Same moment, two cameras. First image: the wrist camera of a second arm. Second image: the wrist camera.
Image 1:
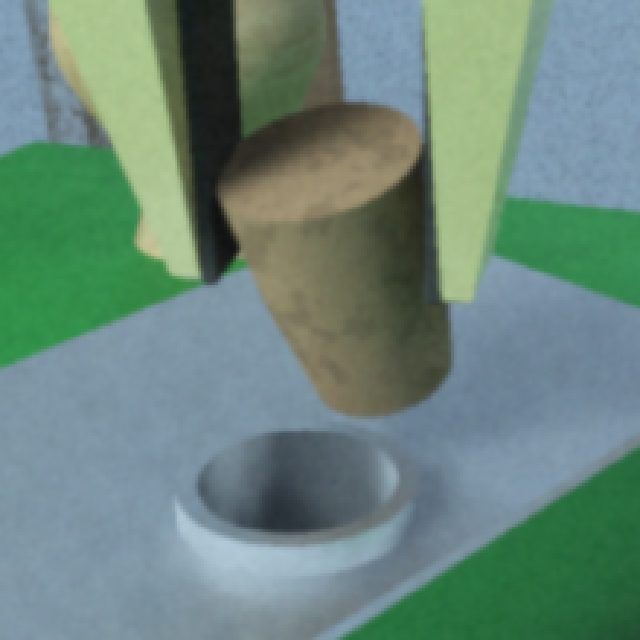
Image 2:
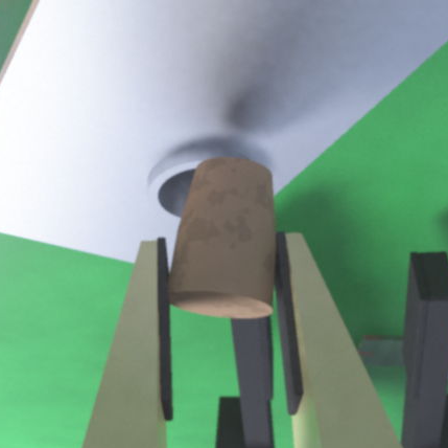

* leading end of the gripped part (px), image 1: [384, 370]
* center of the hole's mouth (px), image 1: [297, 479]
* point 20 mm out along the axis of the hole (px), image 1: [285, 284]
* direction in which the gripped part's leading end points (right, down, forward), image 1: [0.17, 0.70, 0.69]
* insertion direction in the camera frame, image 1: [-0.03, 0.84, 0.54]
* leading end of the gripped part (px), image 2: [234, 173]
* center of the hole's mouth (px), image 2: [203, 195]
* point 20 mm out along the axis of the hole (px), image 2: [209, 284]
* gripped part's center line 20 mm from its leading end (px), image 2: [221, 279]
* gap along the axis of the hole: 5 mm
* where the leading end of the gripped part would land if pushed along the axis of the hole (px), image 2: [232, 151]
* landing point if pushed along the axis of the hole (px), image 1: [385, 414]

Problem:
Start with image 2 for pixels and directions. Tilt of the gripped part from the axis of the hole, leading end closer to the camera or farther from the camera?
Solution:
closer

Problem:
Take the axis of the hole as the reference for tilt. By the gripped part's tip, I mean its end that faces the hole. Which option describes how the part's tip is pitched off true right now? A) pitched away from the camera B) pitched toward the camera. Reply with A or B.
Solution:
B

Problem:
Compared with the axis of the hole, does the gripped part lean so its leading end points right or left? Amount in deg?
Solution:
right, 10°

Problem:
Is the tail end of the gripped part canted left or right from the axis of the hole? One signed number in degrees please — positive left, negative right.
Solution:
10

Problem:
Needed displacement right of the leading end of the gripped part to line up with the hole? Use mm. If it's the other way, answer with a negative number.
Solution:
-6

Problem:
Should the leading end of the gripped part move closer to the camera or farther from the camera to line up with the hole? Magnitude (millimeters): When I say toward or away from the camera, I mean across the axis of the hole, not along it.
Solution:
farther, 13 mm

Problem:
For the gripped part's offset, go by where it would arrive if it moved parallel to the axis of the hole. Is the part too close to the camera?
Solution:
Yes.

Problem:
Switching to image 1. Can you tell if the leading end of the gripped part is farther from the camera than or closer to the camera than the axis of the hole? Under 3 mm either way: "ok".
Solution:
farther

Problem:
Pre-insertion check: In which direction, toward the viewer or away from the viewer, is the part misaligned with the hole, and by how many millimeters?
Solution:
Away from the viewer, 12 mm

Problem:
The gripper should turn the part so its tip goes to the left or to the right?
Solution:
So the tip goes to the left.

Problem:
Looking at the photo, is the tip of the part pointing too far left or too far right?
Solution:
It's pointing too far right.
